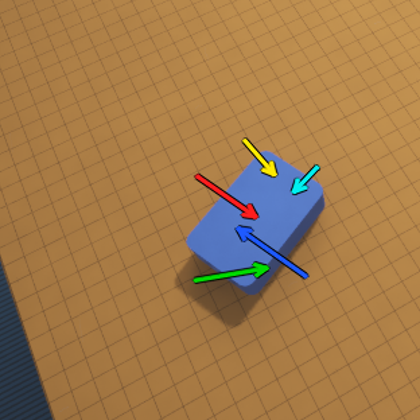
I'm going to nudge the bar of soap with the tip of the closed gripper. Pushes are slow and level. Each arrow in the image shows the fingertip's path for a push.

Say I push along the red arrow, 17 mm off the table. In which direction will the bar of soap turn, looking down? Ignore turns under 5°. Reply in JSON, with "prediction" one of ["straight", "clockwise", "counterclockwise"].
{"prediction": "straight"}
